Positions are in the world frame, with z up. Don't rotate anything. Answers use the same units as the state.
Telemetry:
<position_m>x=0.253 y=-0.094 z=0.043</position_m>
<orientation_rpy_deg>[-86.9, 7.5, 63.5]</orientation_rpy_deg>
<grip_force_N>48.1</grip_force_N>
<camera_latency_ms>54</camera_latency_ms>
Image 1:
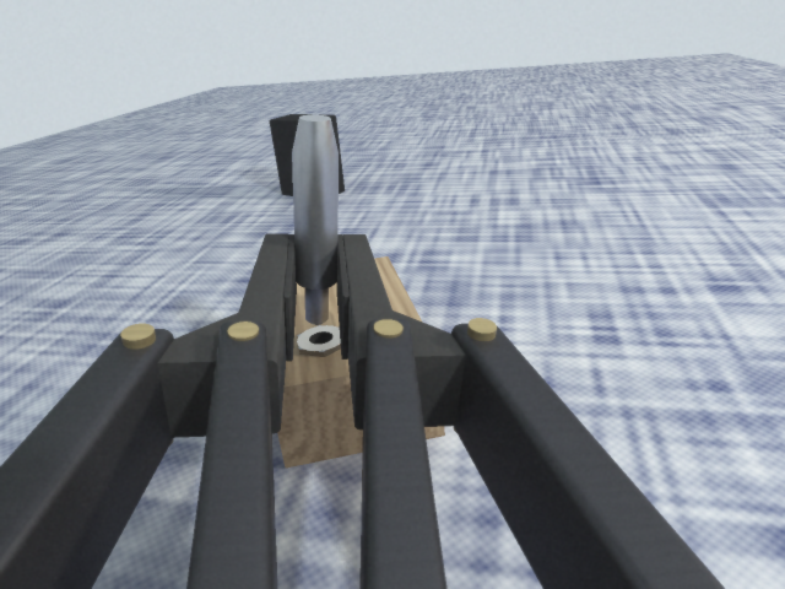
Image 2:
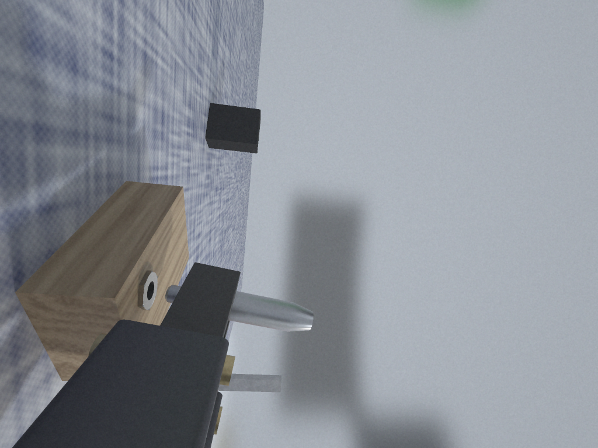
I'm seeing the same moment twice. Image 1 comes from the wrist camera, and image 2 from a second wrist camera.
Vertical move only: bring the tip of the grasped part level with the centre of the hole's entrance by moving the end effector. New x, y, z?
x=0.253 y=-0.094 z=0.038
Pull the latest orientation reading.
[-86.9, 7.5, 63.5]
